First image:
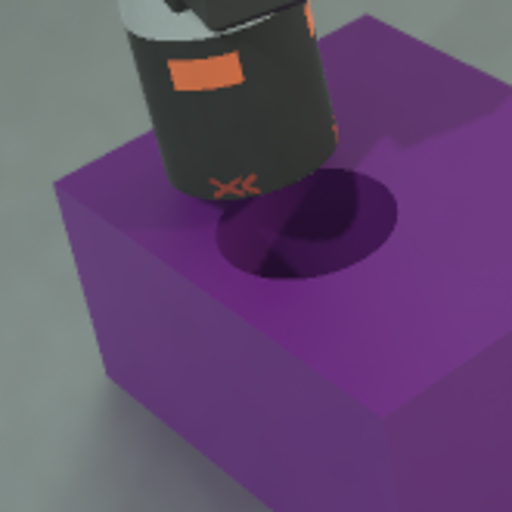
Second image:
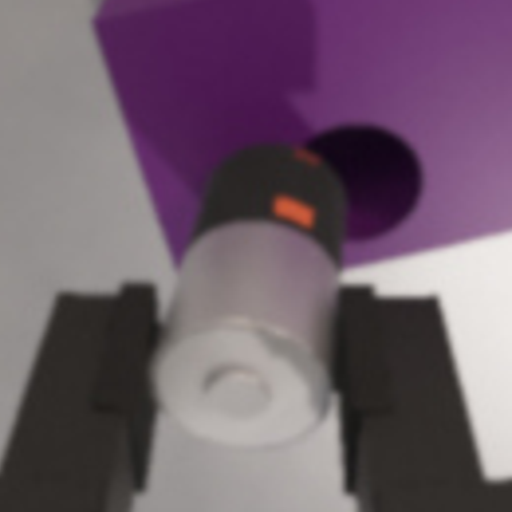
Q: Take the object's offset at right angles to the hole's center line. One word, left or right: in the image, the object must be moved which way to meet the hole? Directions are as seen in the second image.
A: right

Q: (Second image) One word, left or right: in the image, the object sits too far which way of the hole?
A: left

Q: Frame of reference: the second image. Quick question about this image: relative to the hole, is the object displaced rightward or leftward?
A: It's displaced leftward.

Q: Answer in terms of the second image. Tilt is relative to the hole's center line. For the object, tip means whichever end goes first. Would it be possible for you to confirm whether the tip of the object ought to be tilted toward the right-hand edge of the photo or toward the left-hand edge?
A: It ought to be tilted toward the left-hand edge.
